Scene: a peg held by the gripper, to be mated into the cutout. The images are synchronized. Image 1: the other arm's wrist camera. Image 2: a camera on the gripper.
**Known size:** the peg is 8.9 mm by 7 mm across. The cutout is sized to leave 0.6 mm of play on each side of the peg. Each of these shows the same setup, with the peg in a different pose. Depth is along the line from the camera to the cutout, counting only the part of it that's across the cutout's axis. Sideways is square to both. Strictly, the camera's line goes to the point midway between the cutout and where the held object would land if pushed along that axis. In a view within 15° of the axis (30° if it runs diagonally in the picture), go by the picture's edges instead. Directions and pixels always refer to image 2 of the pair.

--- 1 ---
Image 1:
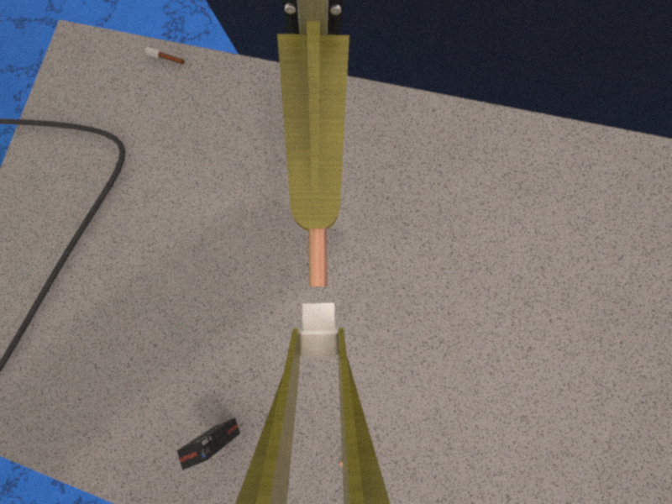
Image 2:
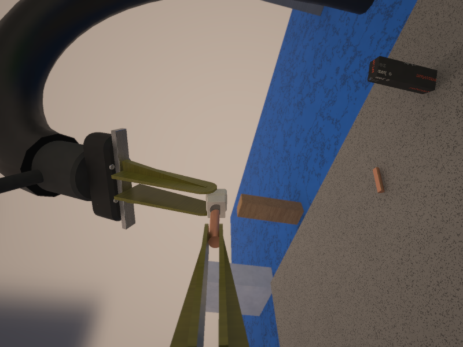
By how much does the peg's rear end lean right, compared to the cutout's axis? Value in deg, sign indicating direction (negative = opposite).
0
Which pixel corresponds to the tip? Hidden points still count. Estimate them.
[216, 214]
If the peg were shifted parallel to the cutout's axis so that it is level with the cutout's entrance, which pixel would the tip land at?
[216, 210]
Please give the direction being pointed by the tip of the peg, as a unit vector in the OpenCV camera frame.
[-0.06, -0.33, 0.94]
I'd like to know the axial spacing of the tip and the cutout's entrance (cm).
0.8 cm

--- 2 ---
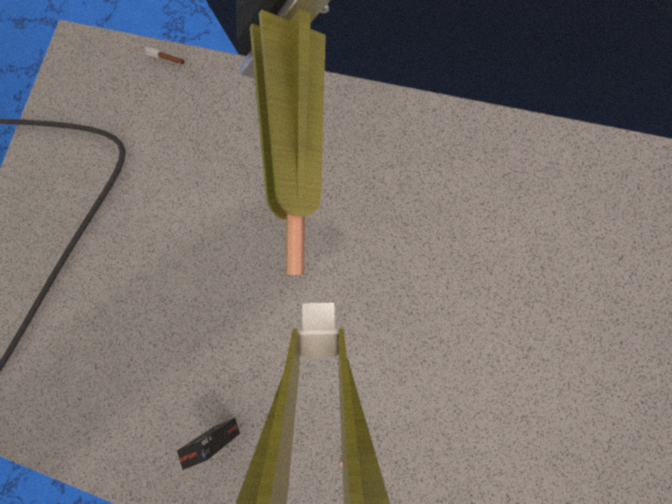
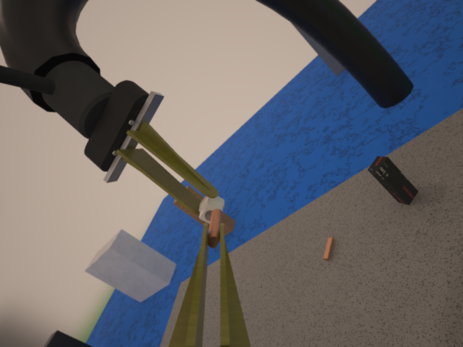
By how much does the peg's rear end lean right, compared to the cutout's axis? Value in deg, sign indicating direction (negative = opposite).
-2
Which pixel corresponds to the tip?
[217, 214]
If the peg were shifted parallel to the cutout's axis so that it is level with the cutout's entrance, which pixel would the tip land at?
[217, 205]
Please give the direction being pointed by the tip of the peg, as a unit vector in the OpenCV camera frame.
[-0.01, -0.35, 0.94]
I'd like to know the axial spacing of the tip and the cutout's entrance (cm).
1.3 cm

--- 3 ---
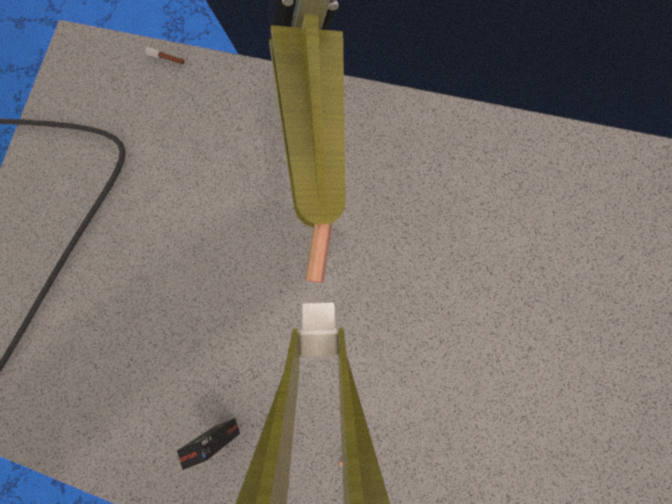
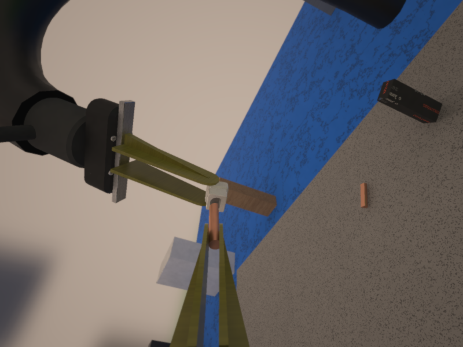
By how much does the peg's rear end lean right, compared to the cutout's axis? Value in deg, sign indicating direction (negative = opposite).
1
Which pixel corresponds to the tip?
[215, 207]
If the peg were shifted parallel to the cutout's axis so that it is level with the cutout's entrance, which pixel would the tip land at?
[215, 201]
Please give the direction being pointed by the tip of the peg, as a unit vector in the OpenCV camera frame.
[-0.07, -0.54, 0.84]
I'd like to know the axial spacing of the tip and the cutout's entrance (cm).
1.0 cm

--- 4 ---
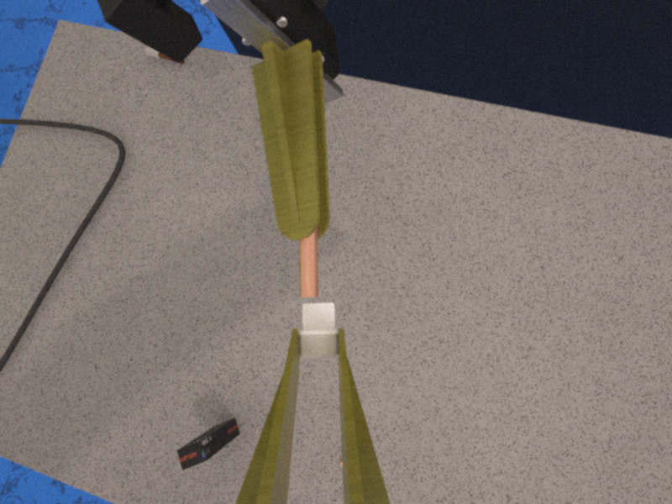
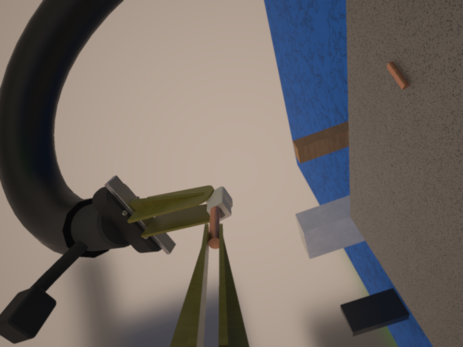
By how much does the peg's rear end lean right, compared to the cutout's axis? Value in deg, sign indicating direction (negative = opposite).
0
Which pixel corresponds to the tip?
[216, 211]
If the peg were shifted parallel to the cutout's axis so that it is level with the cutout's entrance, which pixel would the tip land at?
[216, 208]
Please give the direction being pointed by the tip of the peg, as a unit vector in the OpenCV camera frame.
[-0.05, -0.44, 0.90]
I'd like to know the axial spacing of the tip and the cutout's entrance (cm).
0.3 cm

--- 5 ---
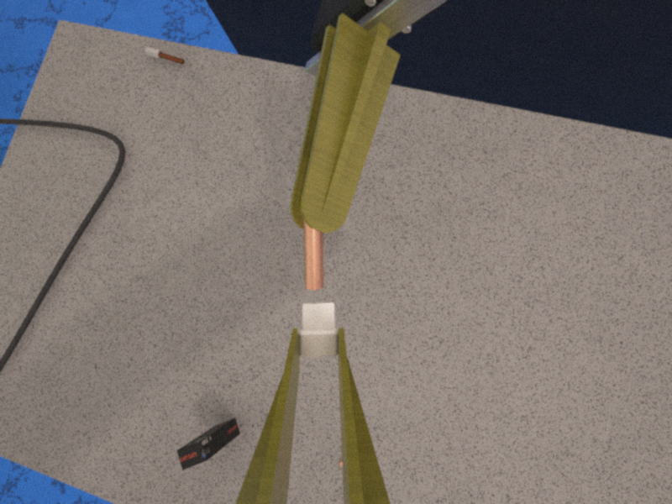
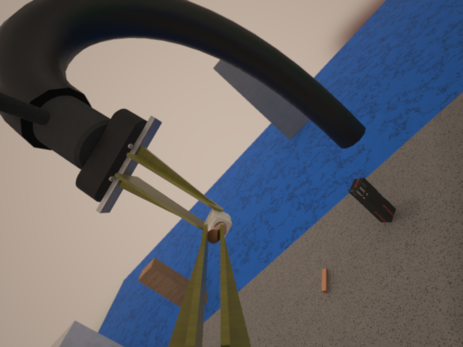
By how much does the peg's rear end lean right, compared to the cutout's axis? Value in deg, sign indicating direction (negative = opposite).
-12
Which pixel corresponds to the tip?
[223, 228]
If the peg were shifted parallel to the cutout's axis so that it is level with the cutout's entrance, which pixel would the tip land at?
[221, 225]
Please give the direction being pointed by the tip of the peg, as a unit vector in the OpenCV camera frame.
[0.12, 0.07, 0.99]
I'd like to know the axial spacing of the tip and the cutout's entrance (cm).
0.8 cm

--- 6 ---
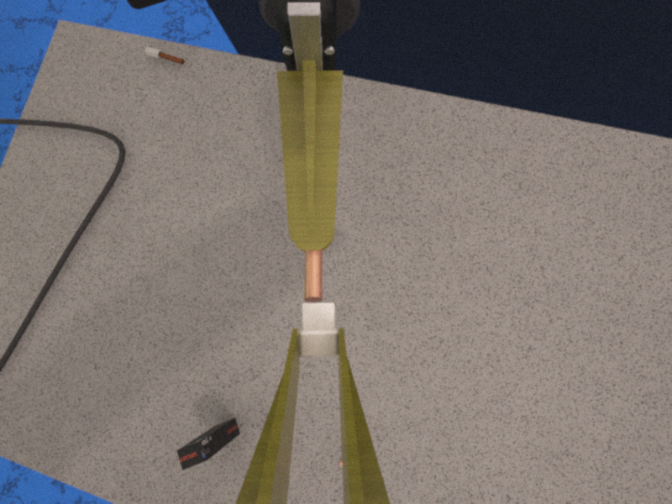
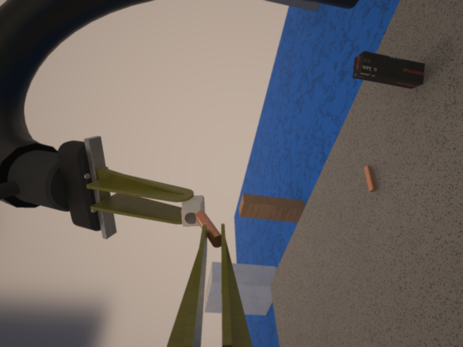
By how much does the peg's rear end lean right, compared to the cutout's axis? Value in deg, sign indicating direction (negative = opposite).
21
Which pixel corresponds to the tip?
[200, 215]
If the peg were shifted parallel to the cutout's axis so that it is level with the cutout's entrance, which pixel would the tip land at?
[200, 215]
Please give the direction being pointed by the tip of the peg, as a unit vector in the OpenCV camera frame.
[-0.42, -0.31, 0.85]
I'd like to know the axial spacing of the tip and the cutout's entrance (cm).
0.1 cm
